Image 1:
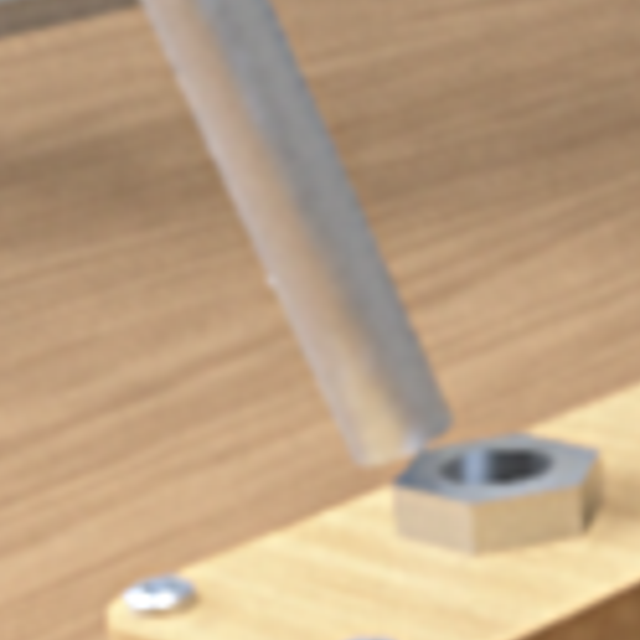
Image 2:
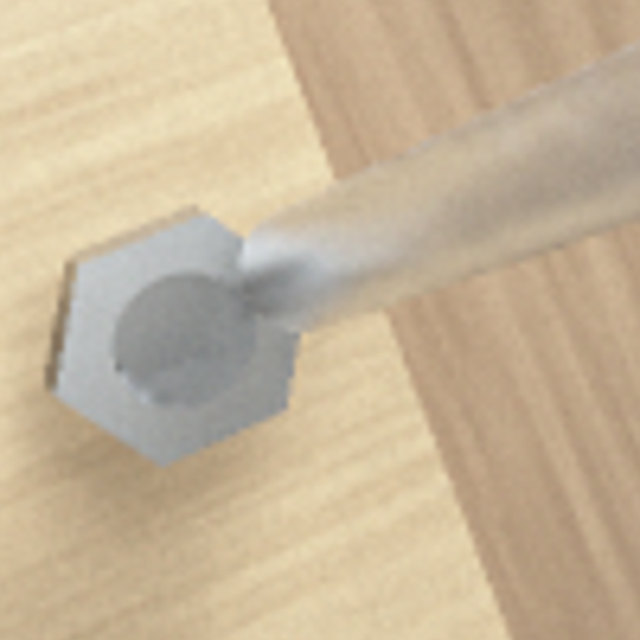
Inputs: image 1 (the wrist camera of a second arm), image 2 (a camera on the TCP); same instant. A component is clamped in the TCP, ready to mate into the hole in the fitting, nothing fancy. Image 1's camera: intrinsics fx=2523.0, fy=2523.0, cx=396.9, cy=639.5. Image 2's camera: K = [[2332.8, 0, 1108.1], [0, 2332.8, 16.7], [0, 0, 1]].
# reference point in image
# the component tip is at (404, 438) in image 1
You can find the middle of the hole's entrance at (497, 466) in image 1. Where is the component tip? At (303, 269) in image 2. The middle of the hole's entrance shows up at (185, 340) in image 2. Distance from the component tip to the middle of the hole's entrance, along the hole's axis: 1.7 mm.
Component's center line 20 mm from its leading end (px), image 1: (315, 241)
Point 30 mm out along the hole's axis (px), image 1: (468, 132)
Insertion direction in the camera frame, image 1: [0.10, 0.92, 0.37]
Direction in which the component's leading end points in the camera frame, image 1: [0.39, 0.84, 0.36]
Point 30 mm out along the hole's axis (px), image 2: (282, 422)
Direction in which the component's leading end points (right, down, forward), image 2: [-0.61, 0.22, 0.76]
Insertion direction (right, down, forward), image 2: [-0.54, -0.07, 0.84]
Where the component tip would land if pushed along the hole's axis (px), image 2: (298, 265)
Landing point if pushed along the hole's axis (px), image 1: (405, 456)
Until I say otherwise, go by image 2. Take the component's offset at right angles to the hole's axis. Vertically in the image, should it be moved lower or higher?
Lower
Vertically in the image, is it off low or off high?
High
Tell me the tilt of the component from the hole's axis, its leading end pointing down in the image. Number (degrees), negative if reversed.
16
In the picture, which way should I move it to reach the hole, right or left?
left
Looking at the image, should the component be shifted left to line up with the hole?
Yes
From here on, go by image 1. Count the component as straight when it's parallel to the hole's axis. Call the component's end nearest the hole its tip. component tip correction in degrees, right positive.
-18
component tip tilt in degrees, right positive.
18
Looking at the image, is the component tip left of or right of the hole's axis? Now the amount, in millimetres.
8.1 mm left
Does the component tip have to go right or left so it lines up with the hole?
Right
